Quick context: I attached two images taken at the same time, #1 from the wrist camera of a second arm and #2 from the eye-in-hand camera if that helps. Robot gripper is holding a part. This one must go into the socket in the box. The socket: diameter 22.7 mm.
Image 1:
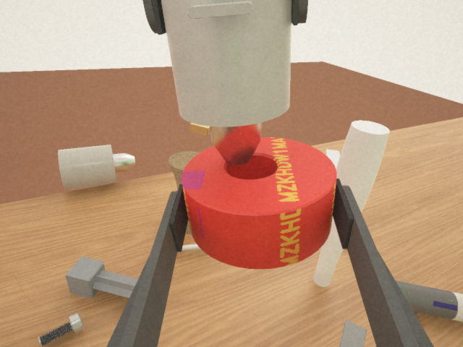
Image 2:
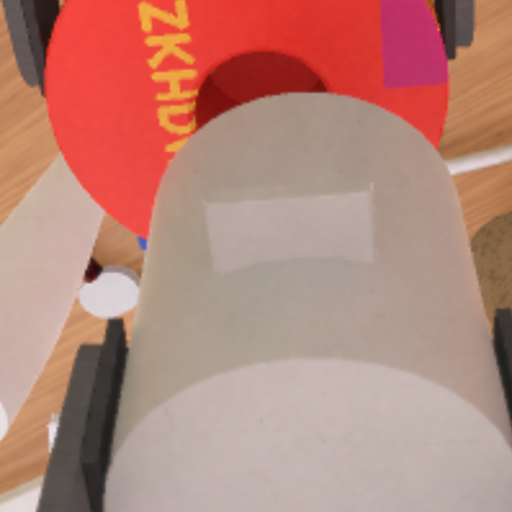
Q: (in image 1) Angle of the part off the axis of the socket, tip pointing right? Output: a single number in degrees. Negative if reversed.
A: 0

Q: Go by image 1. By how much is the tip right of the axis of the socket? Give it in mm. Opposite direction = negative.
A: -6.0

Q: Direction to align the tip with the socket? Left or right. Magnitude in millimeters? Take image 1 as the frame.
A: 6.0 mm right

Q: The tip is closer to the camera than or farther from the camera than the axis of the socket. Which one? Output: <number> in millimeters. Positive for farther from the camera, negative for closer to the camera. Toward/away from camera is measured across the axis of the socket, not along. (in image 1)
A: 6.2

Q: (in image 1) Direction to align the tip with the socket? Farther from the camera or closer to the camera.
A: Closer

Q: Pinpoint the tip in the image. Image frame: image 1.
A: [238, 159]

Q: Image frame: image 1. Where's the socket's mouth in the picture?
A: [251, 165]

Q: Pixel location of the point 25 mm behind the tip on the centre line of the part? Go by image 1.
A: [234, 106]

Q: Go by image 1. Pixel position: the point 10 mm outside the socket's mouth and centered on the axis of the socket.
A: [250, 144]

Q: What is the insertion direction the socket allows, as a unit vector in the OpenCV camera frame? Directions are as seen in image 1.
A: [0.07, 0.86, 0.50]

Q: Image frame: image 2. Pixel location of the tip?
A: [303, 145]

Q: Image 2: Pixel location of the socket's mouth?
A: [263, 117]

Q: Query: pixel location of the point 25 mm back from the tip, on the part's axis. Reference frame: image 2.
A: [306, 230]

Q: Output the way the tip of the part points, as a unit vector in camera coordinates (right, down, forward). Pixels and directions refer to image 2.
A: [0.01, -0.60, 0.80]

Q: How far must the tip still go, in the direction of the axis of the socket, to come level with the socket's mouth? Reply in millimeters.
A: 0.1 mm

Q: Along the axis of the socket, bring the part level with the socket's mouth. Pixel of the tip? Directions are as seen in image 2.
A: [303, 145]

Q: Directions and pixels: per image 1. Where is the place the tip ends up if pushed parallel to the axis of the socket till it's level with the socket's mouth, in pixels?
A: [238, 159]

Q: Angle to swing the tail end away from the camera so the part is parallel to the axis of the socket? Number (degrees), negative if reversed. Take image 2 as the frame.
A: 0
